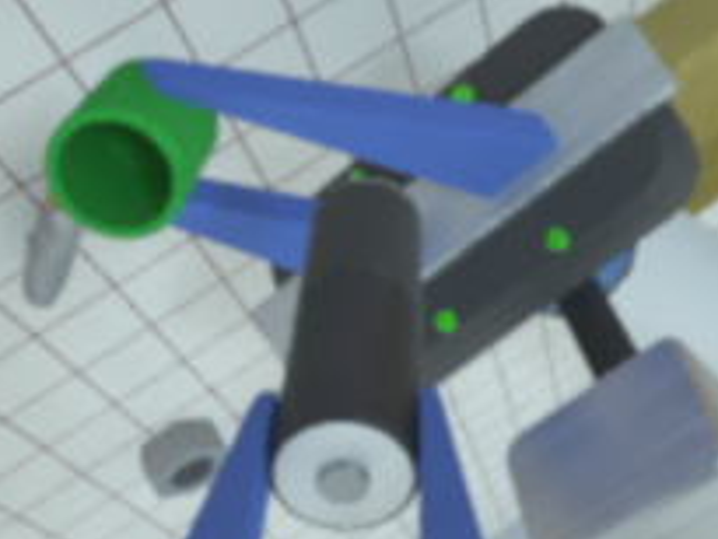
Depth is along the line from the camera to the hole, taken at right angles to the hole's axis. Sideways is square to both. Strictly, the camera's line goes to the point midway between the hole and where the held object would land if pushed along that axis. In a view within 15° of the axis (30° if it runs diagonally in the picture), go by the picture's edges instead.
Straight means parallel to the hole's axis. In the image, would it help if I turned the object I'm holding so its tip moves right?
Yes

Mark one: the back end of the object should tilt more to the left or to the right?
left

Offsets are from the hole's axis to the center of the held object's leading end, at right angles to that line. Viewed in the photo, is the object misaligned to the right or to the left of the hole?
Right

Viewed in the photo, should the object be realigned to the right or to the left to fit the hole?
Left

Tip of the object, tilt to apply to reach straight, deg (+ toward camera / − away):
-3.2°
